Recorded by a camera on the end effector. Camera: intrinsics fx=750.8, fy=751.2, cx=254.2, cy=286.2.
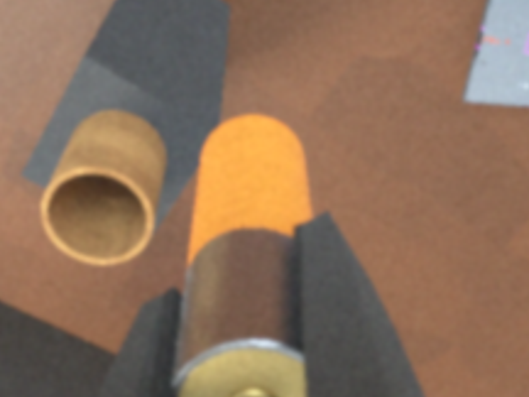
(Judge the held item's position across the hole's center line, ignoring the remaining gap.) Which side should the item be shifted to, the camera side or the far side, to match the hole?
The far side, 20.4 mm.
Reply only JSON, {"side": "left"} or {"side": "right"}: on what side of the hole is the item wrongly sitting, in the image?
{"side": "right"}
